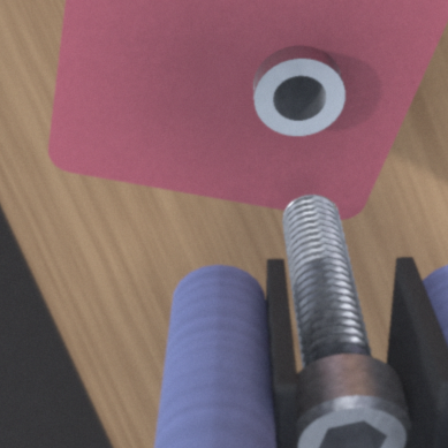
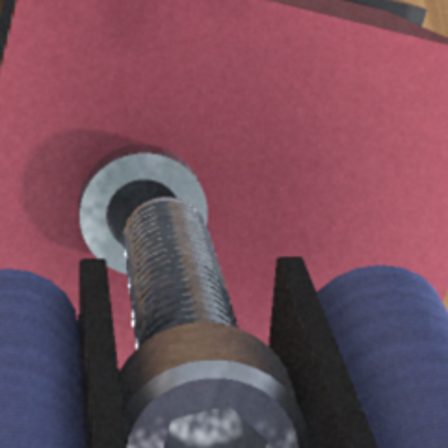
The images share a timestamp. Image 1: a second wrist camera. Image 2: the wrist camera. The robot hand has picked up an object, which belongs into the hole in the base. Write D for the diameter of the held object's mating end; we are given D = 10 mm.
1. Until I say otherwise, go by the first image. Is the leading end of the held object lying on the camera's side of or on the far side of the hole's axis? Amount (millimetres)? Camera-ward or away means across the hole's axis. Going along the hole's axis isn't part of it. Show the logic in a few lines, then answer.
The first image: leading end at [310, 215], hole at [299, 98]
The second image: leading end at [165, 235], hole at [143, 215]
Let g be the gap along the axis, d the offset away from the first image's camera, and s the offset to the right in the first image
s ≈ -1.0 mm
In the first image it looks 20.4 mm out along the axis: 0.54 g + 0.84 d + 0.01 s = 20.4
In the second image it looks 2.9 mm out along the axis: 0.3 g - 0.95 d - 0.12 s = 2.9
Solving: g = 28.4 mm, d = 6.0 mm
So: far side, 6.0 mm
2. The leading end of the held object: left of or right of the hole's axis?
left
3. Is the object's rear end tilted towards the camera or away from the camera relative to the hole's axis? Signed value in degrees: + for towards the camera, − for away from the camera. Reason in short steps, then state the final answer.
Leading end at [310, 215]
30 mm back along its center line: [333, 343]
If it were straight, that would be at [328, 353]
The difference has a component of 8.3 px towards the camera
At about 4.5 px/mm, that's 8.3 / 4.5 = 1.8 mm
Its rear end leans asin(1.8 / 30) = 3° that way, so its leading end points away from the camera
So: +3
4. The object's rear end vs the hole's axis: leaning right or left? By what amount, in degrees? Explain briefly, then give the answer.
Leading end at [310, 215]
30 mm back along its center line: [333, 343]
If it were straight, that would be at [328, 353]
The difference has a component of 6.4 px right
At about 7.0 px/mm, that's 6.4 / 7.0 = 0.9 mm
Its rear end leans asin(0.9 / 30) = 2° that way, so its leading end points left
So: right, 2°
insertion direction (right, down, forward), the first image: [-0.03, -0.62, 0.79]
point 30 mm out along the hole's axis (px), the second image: [165, 290]
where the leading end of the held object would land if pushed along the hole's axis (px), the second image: [144, 173]
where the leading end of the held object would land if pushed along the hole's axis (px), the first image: [298, 124]
